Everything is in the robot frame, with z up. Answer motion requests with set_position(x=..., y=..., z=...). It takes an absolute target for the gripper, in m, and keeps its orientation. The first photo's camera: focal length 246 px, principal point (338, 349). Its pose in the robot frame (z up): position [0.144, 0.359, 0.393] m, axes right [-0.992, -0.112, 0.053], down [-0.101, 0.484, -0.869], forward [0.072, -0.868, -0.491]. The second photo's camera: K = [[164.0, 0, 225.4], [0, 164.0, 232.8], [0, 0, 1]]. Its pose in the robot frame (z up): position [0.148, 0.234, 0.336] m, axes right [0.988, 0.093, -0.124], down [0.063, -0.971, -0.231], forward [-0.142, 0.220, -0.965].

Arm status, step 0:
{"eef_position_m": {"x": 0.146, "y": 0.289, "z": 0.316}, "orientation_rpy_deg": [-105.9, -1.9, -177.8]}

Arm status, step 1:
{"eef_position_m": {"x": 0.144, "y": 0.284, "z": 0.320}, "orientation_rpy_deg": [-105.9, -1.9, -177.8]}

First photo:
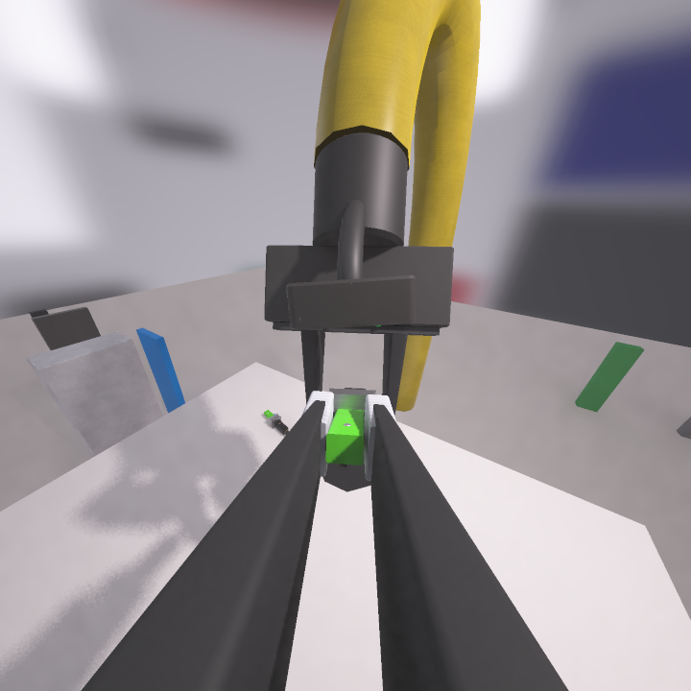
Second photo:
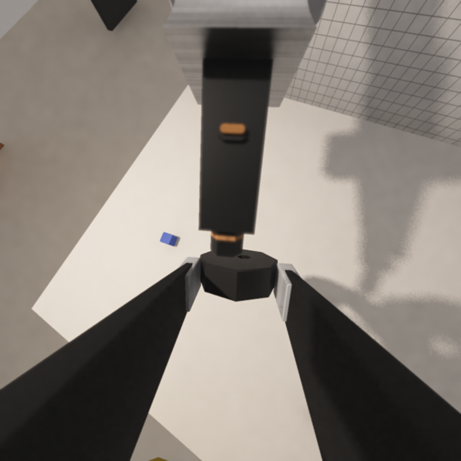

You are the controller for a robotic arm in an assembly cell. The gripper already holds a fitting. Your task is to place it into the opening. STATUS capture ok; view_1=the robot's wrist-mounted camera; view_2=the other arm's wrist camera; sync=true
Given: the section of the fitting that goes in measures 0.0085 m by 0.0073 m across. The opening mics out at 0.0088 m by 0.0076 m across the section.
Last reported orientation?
[-105.9, -1.9, -177.8]
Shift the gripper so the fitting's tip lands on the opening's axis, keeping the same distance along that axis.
set_position(x=0.147, y=0.305, z=0.265)
